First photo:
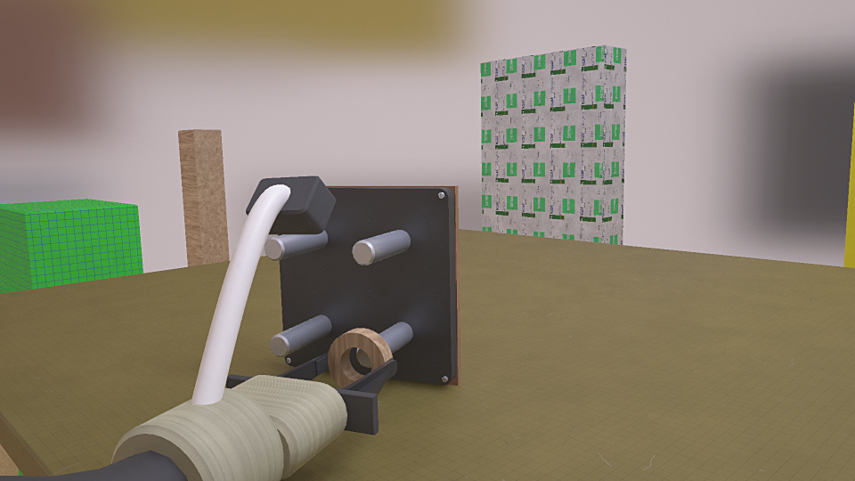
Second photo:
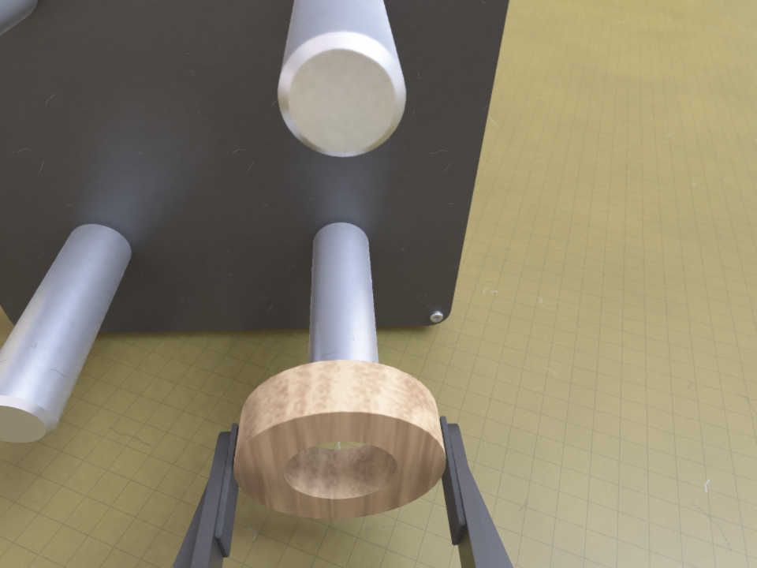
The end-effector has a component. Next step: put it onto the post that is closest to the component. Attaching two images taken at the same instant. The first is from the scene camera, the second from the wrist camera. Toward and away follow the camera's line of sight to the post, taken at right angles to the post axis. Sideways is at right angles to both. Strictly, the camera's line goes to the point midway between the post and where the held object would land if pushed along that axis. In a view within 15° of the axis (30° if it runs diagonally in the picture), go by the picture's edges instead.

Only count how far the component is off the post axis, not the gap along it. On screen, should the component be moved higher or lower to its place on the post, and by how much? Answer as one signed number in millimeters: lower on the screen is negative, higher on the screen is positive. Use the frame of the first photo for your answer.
+0.9 mm
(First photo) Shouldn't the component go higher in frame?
Yes
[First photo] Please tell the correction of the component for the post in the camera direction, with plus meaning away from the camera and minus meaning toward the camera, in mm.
-1.8 mm
